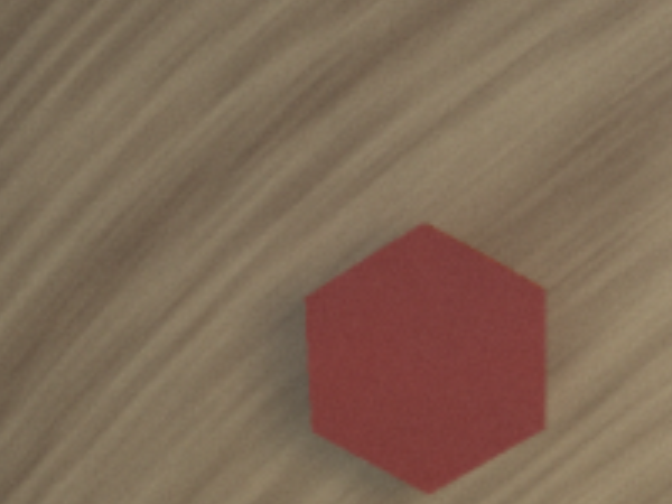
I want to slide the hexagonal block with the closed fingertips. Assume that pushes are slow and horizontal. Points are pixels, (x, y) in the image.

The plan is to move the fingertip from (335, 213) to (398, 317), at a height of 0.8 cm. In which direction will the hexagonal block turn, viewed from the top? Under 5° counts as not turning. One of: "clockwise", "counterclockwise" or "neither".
neither

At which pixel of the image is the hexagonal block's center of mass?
(427, 358)

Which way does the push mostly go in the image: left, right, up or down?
down
